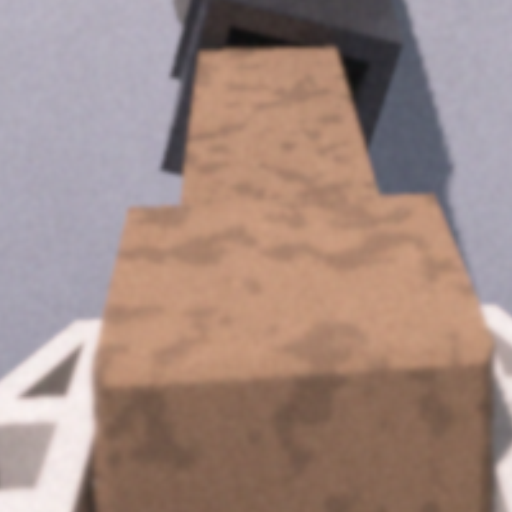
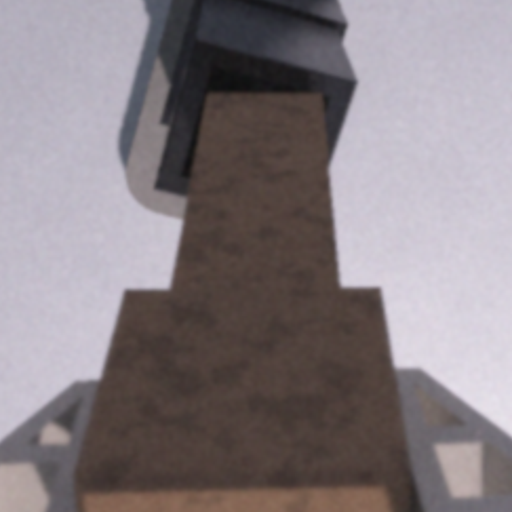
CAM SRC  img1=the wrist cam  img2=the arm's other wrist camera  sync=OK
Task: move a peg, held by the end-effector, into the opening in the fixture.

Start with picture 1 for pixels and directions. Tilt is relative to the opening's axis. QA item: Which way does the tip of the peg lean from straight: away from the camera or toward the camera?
The tip leans 5° away from the camera.
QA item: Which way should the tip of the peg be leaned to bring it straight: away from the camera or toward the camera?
The tip should be leaned 5° toward the camera.
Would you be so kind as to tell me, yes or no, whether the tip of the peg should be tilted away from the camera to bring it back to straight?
No
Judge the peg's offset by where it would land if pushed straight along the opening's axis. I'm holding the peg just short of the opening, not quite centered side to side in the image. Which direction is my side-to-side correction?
Rightward.
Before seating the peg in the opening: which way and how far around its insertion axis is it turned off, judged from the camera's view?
counterclockwise 16°
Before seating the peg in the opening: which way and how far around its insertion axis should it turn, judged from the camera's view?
clockwise 16°
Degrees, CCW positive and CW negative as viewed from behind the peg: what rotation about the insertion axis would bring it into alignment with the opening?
-16°
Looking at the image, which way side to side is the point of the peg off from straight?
Left
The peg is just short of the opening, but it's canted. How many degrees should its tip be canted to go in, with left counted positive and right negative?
-2°
